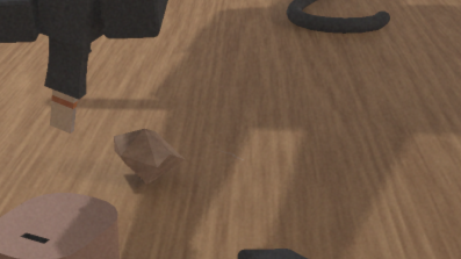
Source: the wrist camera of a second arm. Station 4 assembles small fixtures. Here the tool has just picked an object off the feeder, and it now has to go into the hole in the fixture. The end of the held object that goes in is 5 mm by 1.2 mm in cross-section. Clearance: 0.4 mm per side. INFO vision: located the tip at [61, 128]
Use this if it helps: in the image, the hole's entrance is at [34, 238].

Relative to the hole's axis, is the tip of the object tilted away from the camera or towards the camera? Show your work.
If it were straight, the object would be seen about 70° from end-on
It's seen about 57° from end-on
Its top leans 70 - 57 = 13° towards the camera, so its tip points away from the camera
Final answer: Away

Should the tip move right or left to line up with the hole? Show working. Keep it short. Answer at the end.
Tip at [61, 128], hole at [34, 238]
Gap along the axis ≈ 15.6 mm
Pushed straight in, it lands at [66, 198]
Its miss has a component of 33.9 px right
Scale that way ≈ 5.02 px/mm
Offset = 33.9 / 5.02 = 6.8 mm
Final answer: Left

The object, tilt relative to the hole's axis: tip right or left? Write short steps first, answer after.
Tip at [61, 128]
20 mm back along its center line: [69, 37]
If it were straight, that would be at [55, 29]
The difference has a component of 13.1 px right
At about 5.37 px/mm, that's 13.1 / 5.37 = 2.4 mm
Its top leans asin(2.4 / 20) = 7° that way, so its tip points left
Final answer: Left

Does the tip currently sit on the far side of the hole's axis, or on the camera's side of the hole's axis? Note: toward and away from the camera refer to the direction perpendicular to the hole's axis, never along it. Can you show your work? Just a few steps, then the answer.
Tip at [61, 128], hole at [34, 238]
Gap along the axis ≈ 15.6 mm
Pushed straight in, it lands at [66, 198]
Its miss has a component of 37.6 px away from the camera
Scale that way ≈ 2.27 px/mm
Offset = 37.6 / 2.27 = 16.6 mm
Final answer: Far side

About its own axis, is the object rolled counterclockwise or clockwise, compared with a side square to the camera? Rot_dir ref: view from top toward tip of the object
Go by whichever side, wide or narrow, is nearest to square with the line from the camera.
Clockwise

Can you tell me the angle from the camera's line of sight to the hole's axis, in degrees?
62°
